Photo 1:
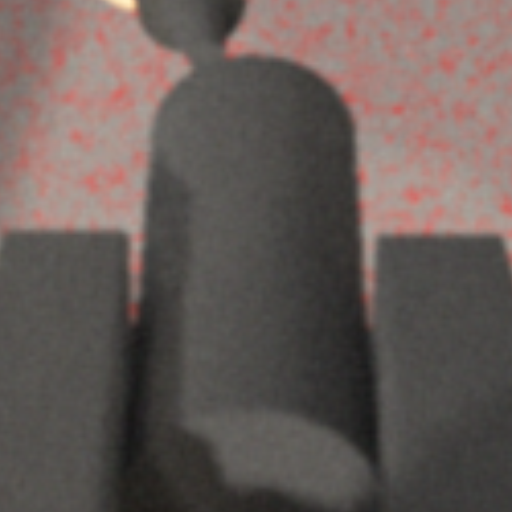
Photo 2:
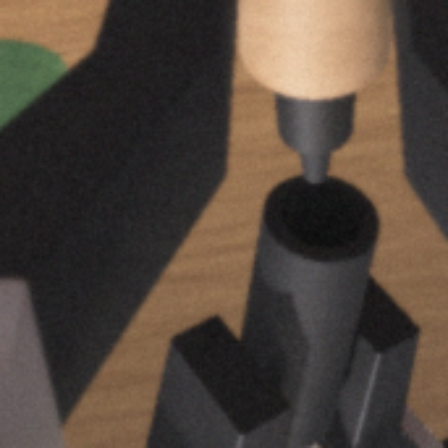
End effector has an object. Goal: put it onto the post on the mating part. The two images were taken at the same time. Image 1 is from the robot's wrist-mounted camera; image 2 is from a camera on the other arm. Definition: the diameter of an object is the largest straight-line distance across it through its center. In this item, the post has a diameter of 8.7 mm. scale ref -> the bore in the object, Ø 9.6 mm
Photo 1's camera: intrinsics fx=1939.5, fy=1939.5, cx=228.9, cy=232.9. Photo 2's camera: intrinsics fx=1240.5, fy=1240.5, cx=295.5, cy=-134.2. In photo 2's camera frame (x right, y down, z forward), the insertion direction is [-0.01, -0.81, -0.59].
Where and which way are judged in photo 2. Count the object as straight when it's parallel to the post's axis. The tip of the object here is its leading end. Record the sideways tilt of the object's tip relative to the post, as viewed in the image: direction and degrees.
Right, 9°
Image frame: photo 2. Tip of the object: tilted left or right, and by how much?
Right by 9°
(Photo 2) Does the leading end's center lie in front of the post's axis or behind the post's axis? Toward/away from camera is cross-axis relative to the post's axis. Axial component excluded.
behind
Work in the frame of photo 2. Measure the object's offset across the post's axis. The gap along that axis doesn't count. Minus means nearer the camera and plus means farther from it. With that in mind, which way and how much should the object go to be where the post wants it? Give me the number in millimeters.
-2 mm
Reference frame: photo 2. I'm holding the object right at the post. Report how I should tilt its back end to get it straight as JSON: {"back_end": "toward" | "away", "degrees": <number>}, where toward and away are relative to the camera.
{"back_end": "away", "degrees": 6}
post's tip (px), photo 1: (208, 59)
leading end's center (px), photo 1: (253, 139)
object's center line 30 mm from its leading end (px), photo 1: (250, 468)
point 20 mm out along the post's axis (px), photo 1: (261, 235)
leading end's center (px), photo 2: (322, 214)
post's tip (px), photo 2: (315, 173)
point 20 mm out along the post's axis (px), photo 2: (315, 288)
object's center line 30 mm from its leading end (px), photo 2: (285, 388)
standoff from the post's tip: 9 mm
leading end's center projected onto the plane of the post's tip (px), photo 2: (322, 161)
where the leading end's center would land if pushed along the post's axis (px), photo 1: (230, 67)
